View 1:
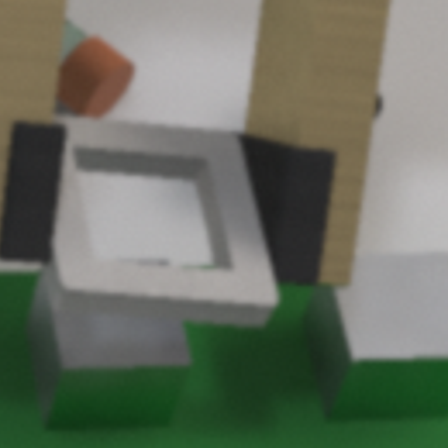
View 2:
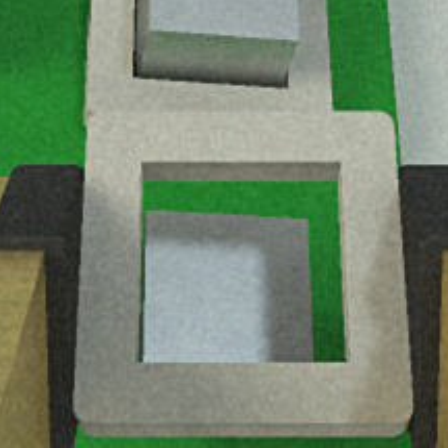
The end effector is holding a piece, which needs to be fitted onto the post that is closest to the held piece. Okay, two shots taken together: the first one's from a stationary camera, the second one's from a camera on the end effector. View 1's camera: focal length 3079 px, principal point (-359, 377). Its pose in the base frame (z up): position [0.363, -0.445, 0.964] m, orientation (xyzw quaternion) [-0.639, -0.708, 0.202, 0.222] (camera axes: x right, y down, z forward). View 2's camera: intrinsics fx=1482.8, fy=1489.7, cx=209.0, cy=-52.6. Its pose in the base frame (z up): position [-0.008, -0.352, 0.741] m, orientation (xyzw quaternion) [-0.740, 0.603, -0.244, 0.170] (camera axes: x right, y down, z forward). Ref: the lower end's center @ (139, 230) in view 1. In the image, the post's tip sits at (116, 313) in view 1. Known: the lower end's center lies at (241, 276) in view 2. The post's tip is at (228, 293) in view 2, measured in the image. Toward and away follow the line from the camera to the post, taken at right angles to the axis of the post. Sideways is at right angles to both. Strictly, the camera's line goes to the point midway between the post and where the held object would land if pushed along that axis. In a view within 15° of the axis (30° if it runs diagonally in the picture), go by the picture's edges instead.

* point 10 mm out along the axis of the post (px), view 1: (128, 276)
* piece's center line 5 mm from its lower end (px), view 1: (150, 210)
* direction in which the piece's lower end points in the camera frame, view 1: [-0.21, 0.59, 0.78]
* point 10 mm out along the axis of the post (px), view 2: (242, 263)
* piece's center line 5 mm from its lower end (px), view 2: (241, 260)
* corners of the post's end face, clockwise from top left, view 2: (146, 209), (307, 219), (314, 381), (143, 373)
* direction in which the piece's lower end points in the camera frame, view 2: [0.01, 0.53, 0.85]
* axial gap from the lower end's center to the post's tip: 16.5 mm
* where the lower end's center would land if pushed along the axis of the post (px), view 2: (218, 325)
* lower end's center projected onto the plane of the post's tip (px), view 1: (120, 292)

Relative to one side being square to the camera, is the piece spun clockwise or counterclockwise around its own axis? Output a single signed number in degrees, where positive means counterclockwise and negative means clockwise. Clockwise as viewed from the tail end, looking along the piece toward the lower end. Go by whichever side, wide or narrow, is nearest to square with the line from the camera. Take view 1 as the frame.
31.0

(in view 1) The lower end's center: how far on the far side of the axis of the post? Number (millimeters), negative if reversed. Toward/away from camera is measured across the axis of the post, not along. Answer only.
4.3

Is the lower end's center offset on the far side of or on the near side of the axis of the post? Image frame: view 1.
far side

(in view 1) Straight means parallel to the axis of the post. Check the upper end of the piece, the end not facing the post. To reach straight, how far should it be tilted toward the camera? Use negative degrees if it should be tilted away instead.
5.2°

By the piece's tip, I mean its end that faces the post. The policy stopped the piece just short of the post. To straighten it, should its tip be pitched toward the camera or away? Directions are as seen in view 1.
Its tip should be pitched away from the camera.

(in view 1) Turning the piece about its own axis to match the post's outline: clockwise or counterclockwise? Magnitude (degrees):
counterclockwise, 0.4 degrees
